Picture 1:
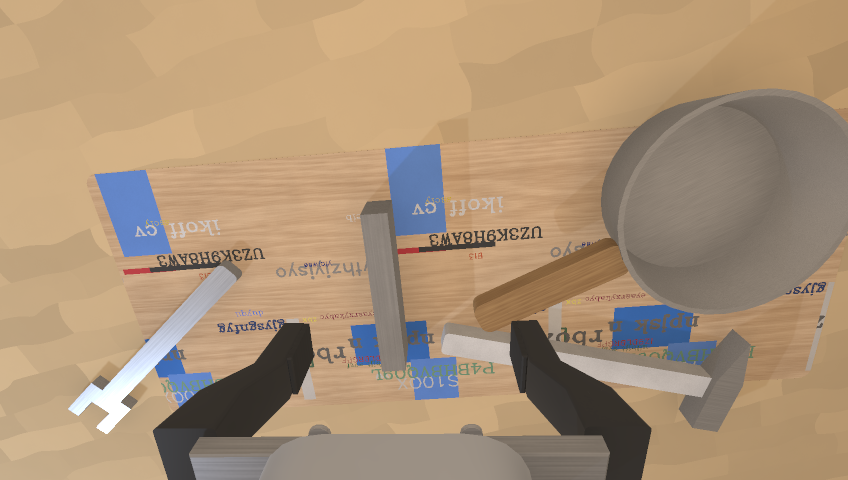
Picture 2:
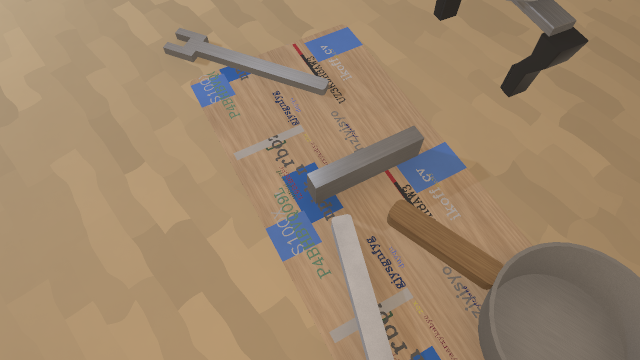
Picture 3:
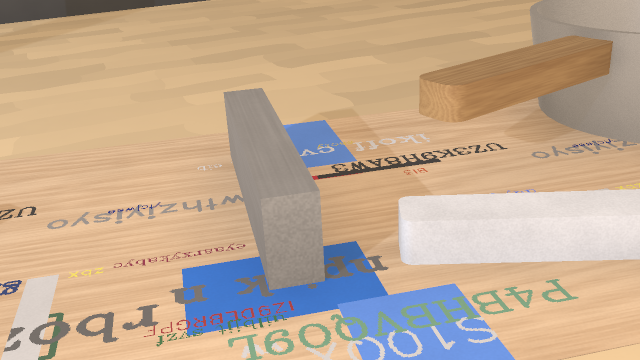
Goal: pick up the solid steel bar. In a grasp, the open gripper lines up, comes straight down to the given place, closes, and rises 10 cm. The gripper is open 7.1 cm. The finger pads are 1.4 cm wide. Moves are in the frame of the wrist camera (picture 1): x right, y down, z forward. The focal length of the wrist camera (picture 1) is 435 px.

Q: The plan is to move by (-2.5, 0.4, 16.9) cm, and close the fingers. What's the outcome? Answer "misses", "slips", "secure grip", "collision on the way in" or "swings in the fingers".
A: secure grip

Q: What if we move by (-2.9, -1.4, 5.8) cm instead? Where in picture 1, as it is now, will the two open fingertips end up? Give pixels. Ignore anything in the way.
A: (283, 283) and (426, 281)

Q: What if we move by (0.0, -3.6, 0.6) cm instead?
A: (315, 239) and (507, 235)
